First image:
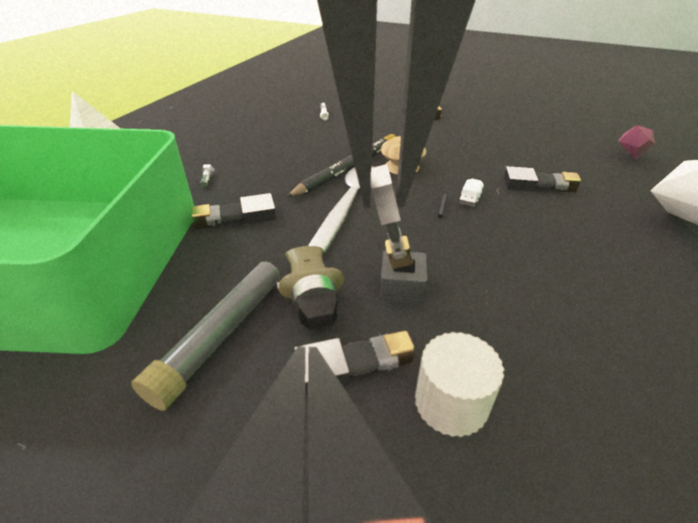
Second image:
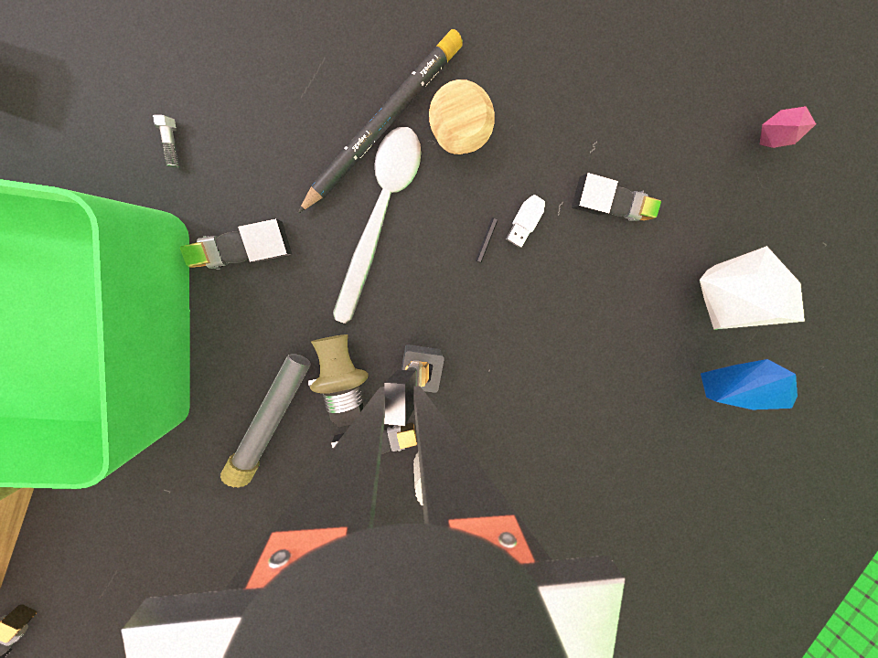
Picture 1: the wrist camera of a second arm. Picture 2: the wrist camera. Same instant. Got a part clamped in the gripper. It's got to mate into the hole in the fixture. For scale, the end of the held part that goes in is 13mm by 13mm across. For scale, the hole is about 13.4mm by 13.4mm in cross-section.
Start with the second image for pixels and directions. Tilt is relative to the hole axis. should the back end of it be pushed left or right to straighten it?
right
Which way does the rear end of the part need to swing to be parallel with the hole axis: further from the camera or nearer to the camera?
Further
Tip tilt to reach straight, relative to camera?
5° toward the camera.
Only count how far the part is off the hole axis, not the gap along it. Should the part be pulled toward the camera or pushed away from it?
pushed
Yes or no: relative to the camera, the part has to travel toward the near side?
No
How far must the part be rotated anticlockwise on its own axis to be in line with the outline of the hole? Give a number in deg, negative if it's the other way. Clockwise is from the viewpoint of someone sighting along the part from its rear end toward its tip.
-9
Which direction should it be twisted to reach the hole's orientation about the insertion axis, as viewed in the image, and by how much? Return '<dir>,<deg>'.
clockwise,9
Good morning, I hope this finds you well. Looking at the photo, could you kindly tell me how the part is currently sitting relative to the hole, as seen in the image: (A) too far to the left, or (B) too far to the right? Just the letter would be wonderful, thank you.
A
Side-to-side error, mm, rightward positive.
-1.5 mm
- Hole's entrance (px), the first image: x=404, y=265
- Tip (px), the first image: x=401, y=260
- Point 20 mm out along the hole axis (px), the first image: x=407, y=238
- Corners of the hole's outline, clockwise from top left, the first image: x=393, y=257, x=415, y=259, x=415, y=273, x=392, y=271
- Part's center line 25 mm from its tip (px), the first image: x=392, y=227
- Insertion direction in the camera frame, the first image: [-0.02, 0.77, 0.64]
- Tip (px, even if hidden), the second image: x=419, y=370
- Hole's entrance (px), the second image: x=422, y=372
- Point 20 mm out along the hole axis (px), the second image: x=424, y=382
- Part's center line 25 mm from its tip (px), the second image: x=410, y=382
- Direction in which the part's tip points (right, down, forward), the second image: [0.14, -0.14, 0.98]
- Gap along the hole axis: 2.2 mm
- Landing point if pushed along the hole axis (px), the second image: x=419, y=369
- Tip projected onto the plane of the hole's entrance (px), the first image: x=400, y=263
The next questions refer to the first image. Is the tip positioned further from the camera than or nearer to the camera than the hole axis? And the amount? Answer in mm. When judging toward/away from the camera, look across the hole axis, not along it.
Further, 1.5 mm
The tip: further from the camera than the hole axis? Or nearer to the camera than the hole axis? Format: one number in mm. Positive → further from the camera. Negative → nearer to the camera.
1.5
